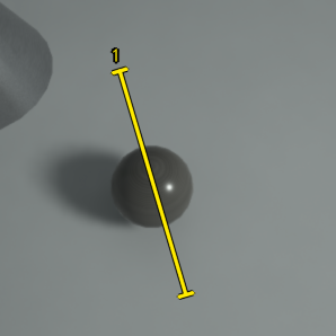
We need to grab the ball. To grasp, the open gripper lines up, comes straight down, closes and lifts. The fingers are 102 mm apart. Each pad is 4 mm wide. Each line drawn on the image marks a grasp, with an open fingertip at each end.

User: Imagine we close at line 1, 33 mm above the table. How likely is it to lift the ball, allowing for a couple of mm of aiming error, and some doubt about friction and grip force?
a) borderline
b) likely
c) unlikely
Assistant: c
